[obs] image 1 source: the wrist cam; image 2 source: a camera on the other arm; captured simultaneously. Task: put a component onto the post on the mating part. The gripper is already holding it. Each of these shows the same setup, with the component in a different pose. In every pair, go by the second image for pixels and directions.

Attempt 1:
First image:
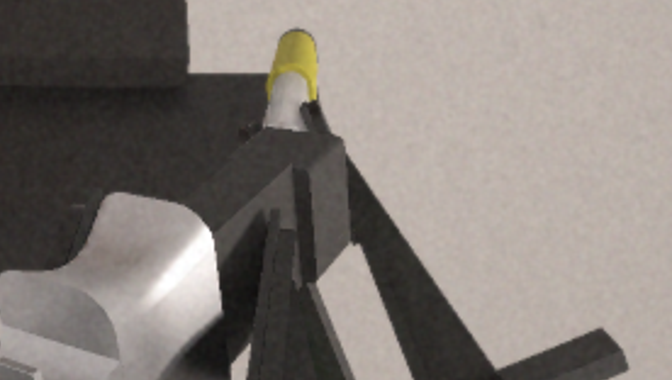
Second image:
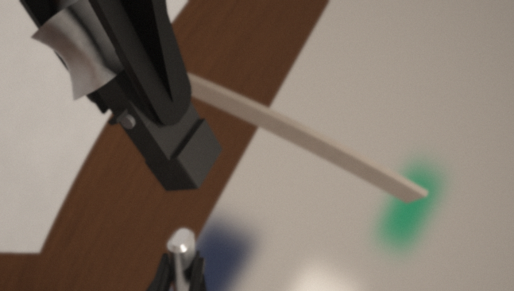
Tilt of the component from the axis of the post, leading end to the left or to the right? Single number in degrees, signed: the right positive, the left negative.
+28
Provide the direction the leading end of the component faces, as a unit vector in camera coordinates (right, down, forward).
[0.42, 0.70, 0.57]
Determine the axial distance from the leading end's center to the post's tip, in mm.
32.1

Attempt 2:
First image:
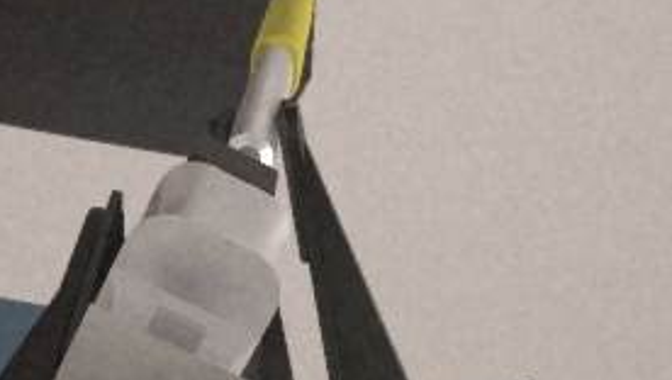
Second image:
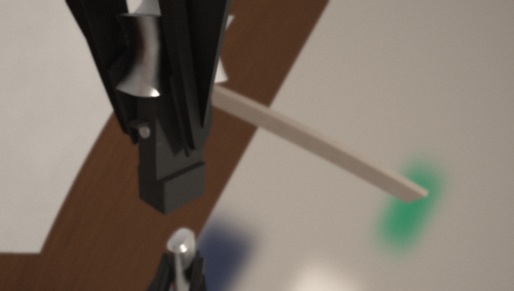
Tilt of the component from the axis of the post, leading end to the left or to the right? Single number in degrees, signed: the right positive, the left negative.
-4
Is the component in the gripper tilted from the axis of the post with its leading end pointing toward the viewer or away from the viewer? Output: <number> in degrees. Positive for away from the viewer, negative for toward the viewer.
-6
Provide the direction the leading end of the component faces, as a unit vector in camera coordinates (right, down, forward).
[-0.10, 0.84, 0.53]
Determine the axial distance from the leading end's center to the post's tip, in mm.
18.6

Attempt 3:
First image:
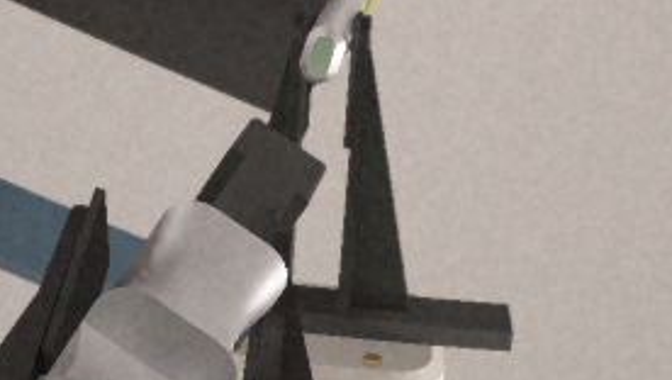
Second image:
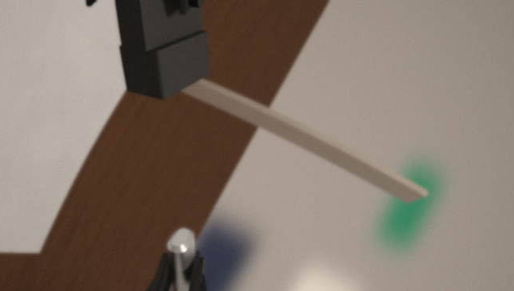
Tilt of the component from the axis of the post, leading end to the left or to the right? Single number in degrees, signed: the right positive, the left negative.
+5
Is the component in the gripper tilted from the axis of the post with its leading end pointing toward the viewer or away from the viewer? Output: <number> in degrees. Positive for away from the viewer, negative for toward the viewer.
+2
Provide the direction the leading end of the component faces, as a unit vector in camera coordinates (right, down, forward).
[0.02, 0.75, 0.66]
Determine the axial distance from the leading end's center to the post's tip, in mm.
64.4
